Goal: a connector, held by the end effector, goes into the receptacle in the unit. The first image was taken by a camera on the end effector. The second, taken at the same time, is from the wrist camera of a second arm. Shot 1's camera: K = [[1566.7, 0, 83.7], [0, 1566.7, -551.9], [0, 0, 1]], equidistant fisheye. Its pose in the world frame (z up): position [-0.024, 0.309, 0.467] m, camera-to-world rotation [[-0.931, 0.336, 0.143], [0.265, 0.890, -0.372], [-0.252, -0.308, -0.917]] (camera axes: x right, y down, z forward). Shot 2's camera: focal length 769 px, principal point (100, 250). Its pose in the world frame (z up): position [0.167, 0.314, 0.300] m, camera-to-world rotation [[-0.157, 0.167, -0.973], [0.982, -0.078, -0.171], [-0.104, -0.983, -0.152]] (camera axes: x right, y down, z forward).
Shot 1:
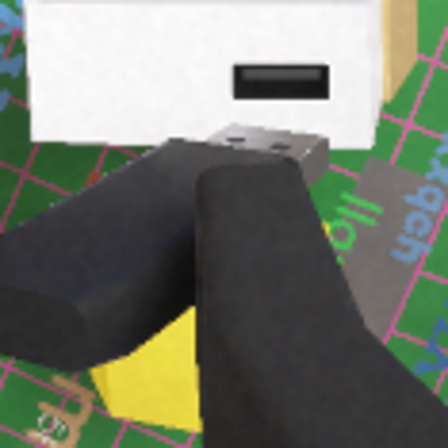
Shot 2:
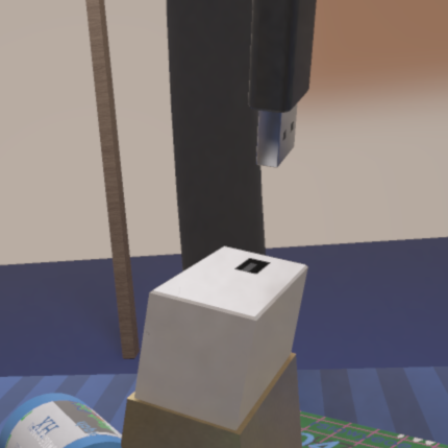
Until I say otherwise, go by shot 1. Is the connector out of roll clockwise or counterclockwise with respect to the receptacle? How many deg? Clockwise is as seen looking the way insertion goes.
clockwise, 2 deg

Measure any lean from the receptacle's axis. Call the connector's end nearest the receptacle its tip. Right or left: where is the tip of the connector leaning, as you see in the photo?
right

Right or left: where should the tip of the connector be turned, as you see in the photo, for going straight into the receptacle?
left

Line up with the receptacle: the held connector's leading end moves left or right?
left

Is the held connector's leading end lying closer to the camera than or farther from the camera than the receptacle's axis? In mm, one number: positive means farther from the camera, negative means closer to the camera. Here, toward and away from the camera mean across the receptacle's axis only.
-1.1

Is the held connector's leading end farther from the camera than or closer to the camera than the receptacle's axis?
closer
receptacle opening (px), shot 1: (280, 81)
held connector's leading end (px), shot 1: (279, 147)
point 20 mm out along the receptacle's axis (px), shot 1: (257, 138)
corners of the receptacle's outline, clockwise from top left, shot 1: (230, 63), (328, 63), (329, 99), (231, 99)
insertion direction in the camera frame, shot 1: [0.25, 0.06, 0.97]
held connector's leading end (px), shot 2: (275, 156)
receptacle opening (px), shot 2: (252, 265)
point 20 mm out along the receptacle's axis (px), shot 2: (270, 171)
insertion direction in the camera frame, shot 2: [-0.12, 0.96, 0.26]
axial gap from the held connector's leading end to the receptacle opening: 22.9 mm
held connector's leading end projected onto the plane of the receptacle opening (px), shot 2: (256, 262)
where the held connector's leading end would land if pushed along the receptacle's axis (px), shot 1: (303, 81)

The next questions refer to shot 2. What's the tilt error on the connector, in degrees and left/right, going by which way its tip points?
6° right

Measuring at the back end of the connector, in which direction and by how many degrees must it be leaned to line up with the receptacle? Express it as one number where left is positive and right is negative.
-6°
